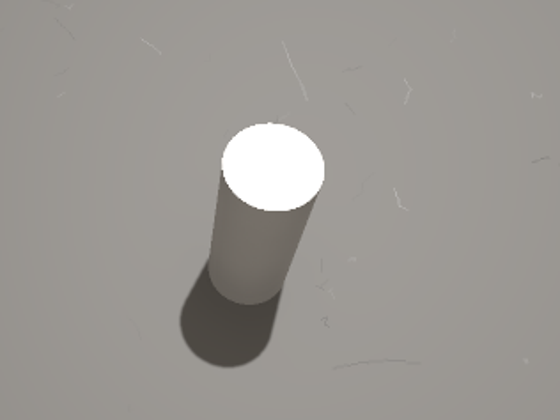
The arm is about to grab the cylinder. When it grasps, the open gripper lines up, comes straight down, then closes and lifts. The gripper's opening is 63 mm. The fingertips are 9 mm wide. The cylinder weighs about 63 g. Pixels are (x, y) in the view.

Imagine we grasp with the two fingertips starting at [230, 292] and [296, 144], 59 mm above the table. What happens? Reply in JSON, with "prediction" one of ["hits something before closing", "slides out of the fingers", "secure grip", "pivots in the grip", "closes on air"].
{"prediction": "secure grip"}
